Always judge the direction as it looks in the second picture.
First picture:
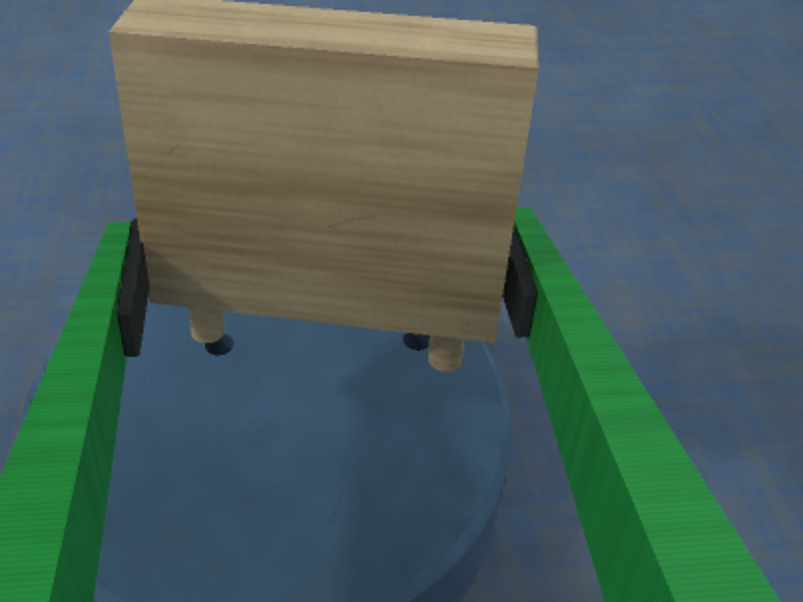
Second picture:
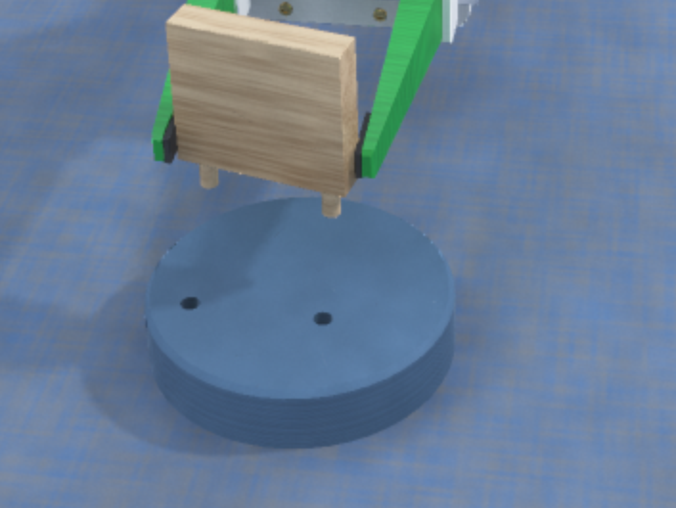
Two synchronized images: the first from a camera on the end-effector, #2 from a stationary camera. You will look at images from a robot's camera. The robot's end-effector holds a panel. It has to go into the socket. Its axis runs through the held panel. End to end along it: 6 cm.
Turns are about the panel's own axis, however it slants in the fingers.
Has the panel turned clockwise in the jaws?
yes
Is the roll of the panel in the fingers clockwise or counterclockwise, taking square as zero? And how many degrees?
13° clockwise
